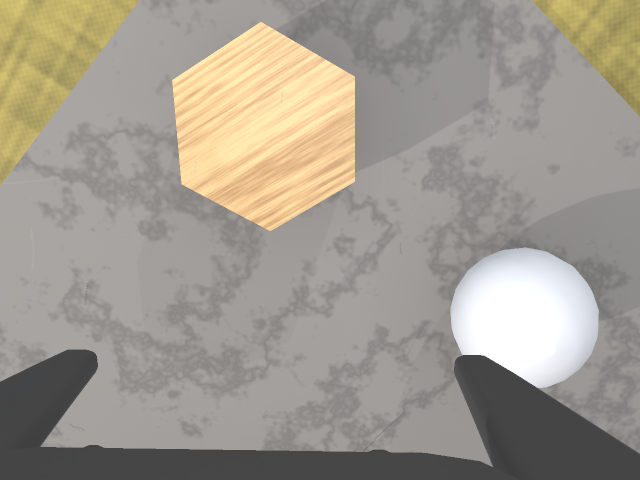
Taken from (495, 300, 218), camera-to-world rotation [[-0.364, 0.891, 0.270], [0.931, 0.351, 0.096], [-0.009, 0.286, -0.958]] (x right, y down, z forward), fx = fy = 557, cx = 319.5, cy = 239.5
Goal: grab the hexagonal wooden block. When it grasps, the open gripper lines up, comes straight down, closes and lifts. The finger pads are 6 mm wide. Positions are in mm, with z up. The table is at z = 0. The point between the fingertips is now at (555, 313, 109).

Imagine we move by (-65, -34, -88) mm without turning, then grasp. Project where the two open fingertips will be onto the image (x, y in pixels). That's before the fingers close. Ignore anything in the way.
(151, 33) and (386, 36)

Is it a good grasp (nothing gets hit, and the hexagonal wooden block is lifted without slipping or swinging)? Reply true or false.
false
